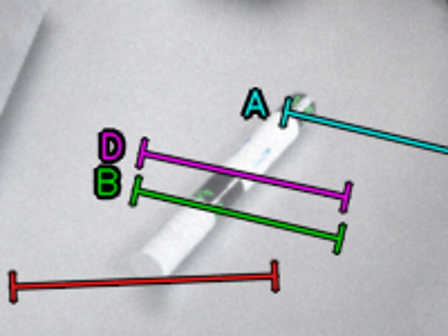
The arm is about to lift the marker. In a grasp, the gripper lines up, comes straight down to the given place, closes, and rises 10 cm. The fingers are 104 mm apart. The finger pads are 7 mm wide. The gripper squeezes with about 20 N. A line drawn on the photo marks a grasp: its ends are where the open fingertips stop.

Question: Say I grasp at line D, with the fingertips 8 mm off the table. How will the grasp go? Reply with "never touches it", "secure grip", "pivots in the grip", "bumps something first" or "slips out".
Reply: secure grip
